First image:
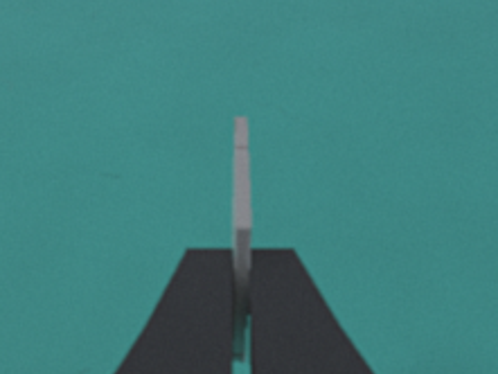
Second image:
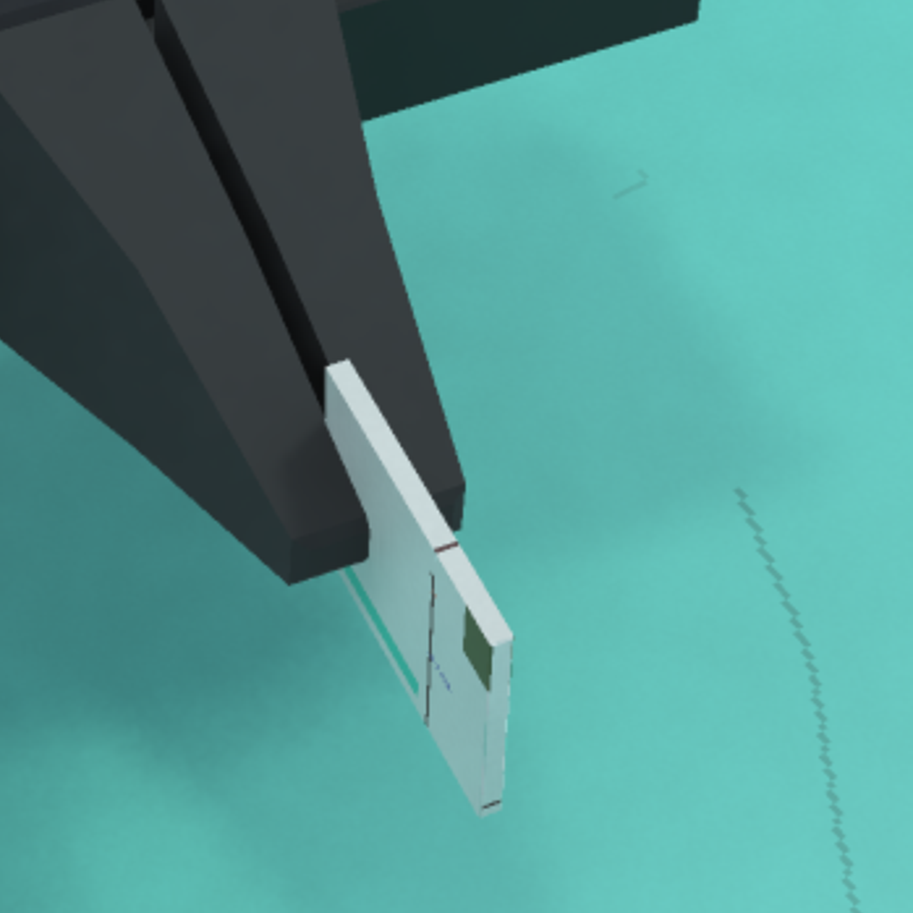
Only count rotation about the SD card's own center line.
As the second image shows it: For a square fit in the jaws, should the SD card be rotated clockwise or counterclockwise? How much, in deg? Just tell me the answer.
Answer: Clockwise, 1.9 deg
